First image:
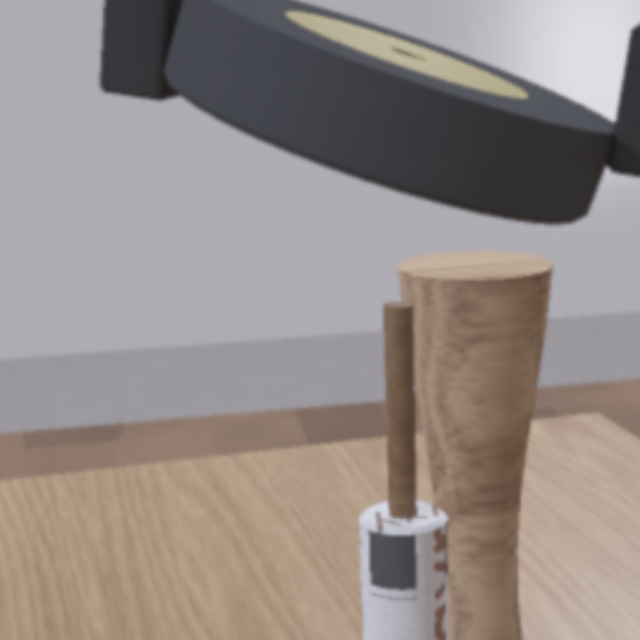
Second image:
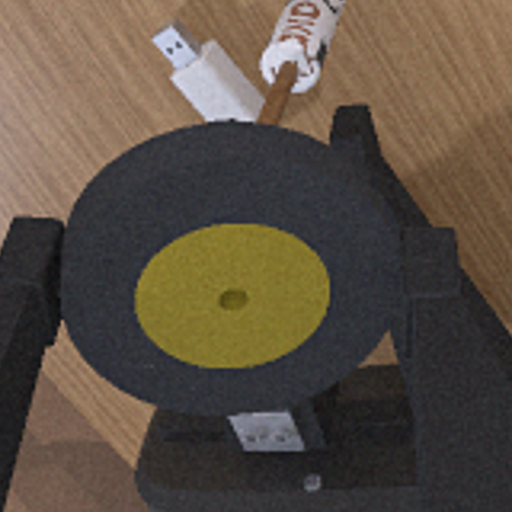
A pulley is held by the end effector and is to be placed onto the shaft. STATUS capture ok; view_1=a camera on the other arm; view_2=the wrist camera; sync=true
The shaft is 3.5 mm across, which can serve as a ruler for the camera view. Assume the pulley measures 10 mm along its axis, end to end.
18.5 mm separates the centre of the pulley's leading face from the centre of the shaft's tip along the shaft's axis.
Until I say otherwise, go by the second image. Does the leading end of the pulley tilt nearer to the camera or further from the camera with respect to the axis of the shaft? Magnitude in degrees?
further, 8 degrees
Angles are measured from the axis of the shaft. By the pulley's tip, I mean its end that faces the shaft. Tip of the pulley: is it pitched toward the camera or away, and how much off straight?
Away, 8°
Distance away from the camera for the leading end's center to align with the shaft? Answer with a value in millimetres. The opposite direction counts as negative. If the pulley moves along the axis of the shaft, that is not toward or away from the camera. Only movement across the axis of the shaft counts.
-5.7
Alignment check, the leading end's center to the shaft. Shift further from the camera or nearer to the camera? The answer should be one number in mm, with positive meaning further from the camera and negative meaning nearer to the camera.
-5.7
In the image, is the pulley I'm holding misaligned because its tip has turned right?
No
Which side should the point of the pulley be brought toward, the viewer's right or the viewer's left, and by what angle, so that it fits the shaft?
The viewer's right, 18°
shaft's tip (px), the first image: (398, 304)
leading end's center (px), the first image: (378, 145)
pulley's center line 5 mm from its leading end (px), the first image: (392, 100)
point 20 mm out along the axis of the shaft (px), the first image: (394, 125)
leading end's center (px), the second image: (226, 255)
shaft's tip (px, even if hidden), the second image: (256, 151)
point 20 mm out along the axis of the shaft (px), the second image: (223, 230)
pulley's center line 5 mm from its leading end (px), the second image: (229, 277)
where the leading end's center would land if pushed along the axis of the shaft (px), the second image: (255, 181)
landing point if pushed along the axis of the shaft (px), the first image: (382, 315)
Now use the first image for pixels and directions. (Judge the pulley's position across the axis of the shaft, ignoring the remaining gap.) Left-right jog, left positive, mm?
-1.8 mm
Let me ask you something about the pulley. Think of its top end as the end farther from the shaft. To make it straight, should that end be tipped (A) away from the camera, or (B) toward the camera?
A
